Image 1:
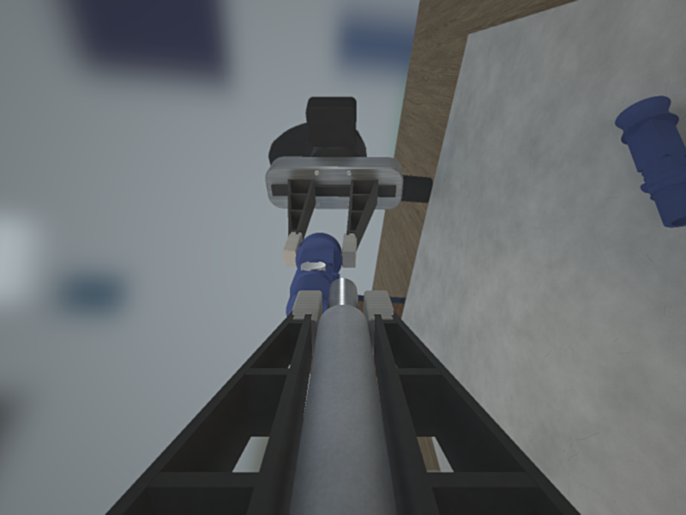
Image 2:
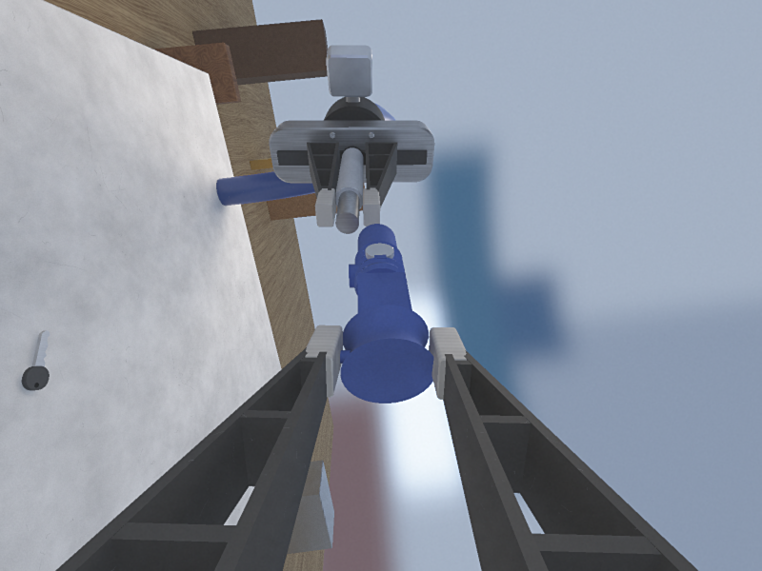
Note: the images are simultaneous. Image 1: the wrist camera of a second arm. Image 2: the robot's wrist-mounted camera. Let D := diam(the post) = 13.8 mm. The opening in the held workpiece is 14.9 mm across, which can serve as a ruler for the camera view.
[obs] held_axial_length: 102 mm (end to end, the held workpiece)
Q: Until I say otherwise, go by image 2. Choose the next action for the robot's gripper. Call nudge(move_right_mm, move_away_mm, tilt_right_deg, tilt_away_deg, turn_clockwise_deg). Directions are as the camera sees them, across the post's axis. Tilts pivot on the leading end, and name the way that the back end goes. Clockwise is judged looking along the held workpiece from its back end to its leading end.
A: nudge(-17.4, -10.9, -1, 0, 0)
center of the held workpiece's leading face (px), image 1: x=308, y=312
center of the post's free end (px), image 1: x=343, y=291
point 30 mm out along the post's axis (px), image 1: x=343, y=271
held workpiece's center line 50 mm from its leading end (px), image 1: x=315, y=276
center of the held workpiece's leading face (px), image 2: x=376, y=240
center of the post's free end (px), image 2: x=347, y=223
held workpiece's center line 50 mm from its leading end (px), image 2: x=381, y=289
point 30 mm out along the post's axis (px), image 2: x=345, y=249
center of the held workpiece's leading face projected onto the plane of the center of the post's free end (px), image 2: x=376, y=240
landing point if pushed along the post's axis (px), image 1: x=308, y=312
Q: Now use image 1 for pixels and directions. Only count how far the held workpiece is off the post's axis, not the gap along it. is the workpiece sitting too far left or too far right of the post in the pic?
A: too far left
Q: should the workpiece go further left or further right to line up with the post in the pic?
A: further right
